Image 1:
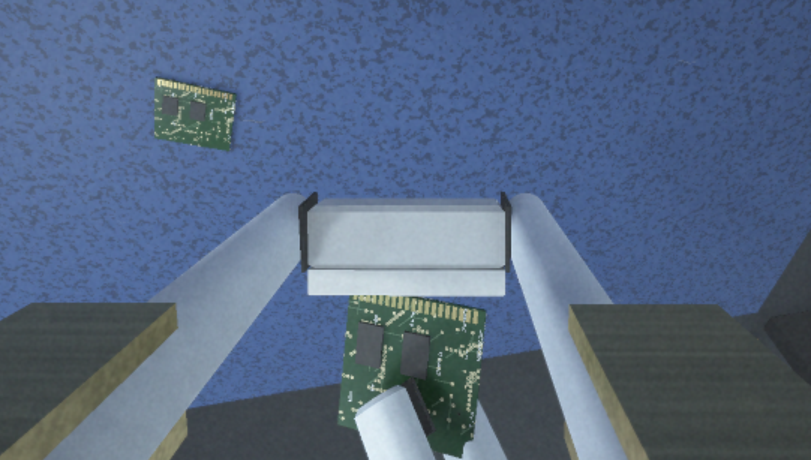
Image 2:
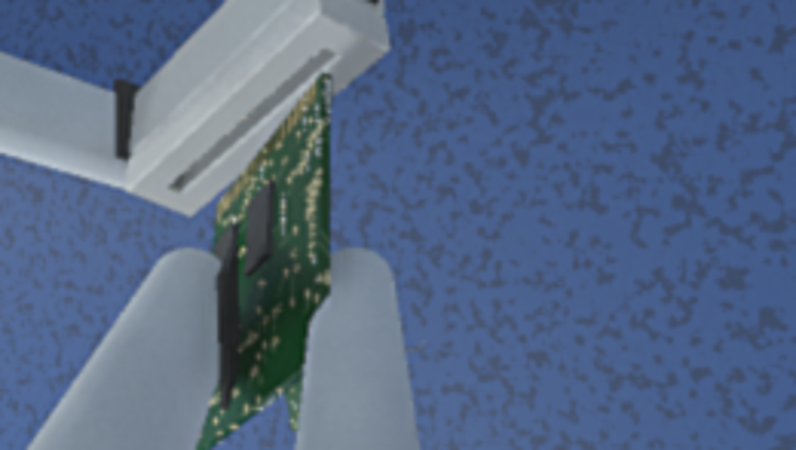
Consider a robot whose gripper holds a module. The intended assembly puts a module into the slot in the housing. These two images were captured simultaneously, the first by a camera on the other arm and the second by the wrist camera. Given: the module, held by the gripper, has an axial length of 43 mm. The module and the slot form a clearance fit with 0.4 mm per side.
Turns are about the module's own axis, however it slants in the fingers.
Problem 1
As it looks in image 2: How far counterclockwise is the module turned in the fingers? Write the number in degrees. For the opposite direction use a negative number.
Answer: -28
